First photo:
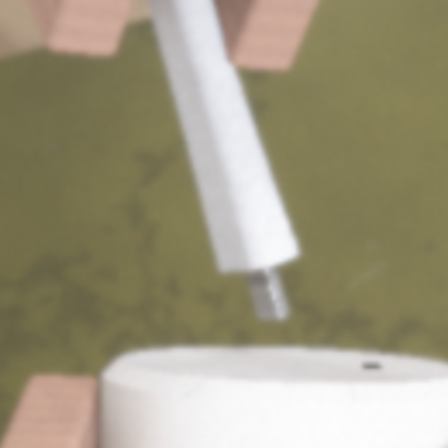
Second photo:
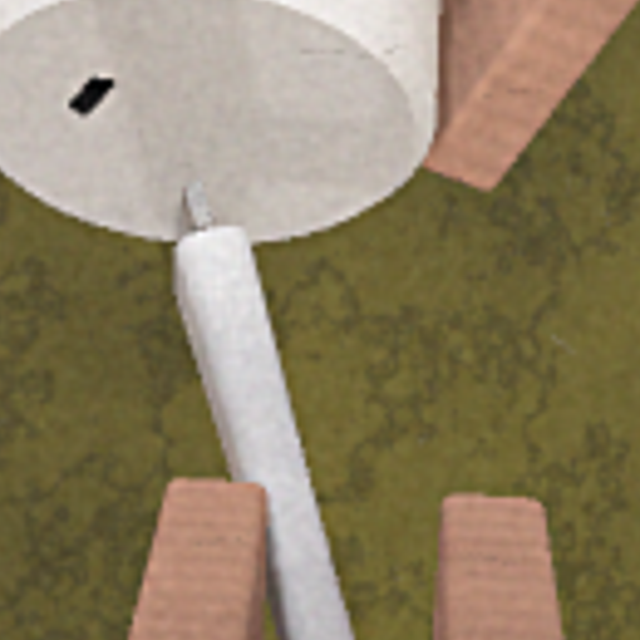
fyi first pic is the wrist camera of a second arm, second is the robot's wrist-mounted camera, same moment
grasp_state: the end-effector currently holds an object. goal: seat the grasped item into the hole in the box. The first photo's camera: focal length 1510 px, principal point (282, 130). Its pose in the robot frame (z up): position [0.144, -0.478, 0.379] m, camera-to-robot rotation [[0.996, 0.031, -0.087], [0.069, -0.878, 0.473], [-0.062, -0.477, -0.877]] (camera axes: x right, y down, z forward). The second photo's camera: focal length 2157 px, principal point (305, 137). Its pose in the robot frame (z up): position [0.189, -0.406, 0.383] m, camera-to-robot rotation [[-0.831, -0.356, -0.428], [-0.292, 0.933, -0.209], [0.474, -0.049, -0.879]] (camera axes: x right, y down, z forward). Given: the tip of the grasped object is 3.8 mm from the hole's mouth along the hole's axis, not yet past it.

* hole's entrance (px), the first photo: (371, 366)
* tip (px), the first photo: (275, 316)
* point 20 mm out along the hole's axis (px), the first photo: (379, 134)
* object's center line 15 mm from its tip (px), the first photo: (225, 152)
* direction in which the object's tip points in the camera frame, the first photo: [0.29, 0.96, 0.03]
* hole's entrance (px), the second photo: (90, 95)
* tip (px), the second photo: (191, 196)
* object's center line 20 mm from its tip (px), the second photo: (269, 475)
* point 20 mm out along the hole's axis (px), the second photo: (51, 369)
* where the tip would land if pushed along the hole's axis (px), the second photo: (197, 148)
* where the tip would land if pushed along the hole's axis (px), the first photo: (273, 360)
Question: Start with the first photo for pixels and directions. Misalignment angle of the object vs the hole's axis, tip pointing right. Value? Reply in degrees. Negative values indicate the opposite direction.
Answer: 19
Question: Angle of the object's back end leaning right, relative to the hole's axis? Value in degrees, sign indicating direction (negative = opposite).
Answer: -19
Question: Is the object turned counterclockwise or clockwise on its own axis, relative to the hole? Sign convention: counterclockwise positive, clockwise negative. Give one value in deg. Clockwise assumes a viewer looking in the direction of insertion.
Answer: 27
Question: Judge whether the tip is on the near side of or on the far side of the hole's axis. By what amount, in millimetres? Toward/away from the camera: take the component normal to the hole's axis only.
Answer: far side, 1.3 mm
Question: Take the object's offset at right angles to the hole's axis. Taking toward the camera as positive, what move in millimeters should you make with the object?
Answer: 1.3 mm
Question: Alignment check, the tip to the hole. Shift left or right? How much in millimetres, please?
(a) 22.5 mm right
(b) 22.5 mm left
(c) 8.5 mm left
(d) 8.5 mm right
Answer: d
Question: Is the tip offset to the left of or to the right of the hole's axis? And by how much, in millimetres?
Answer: left, 8.5 mm
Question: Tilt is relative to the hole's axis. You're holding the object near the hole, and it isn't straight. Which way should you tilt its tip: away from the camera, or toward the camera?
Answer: toward
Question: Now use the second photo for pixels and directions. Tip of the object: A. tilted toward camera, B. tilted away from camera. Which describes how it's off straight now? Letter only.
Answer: A
